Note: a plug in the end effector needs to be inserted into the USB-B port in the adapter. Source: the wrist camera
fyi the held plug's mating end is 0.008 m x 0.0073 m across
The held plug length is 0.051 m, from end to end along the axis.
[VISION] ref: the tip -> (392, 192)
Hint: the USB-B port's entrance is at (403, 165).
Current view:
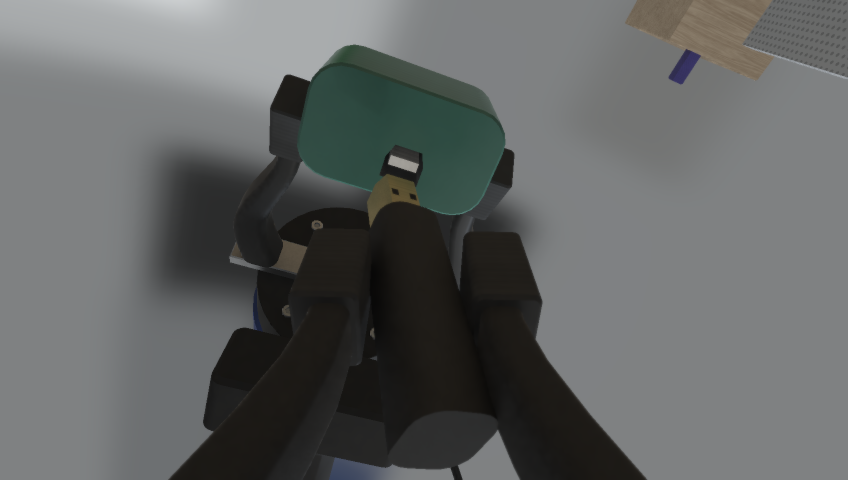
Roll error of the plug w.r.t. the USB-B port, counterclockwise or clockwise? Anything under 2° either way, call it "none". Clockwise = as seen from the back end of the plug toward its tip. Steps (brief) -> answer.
Across its tip, its midline runs from (373, 186) to (411, 197)
Matched to the USB-B port, that would run from (373, 188) to (412, 196)
So it's rolled about 5° clockwise
=> clockwise
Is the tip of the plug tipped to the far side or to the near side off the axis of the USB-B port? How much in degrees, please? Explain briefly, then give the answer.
Tip at (392, 192)
50 mm back along its center line: (442, 437)
If it were straight, that would be at (367, 396)
The difference has a component of 44.4 px to the far side
At about 6.14 px/mm, that's 44.4 / 6.14 = 7.2 mm
Its back end leans asin(7.2 / 50) = 8° that way, so its tip points to the near side
=> near side, 8°
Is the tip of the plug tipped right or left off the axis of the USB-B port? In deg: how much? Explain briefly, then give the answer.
Tip at (392, 192)
50 mm back along its center line: (442, 437)
If it were straight, that would be at (367, 396)
The difference has a component of 81.5 px right
At about 9.1 px/mm, that's 81.5 / 9.1 = 9.0 mm
Its back end leans asin(9.0 / 50) = 10° that way, so its tip points left
=> left, 10°
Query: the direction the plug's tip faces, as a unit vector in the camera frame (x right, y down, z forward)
[-0.16, -0.64, 0.75]
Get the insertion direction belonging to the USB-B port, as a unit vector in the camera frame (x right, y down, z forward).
[0.00, -0.51, 0.86]
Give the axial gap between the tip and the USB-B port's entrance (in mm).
13.1 mm
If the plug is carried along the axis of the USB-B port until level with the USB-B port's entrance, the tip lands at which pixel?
(396, 166)
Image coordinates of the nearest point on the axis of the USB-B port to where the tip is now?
(400, 190)
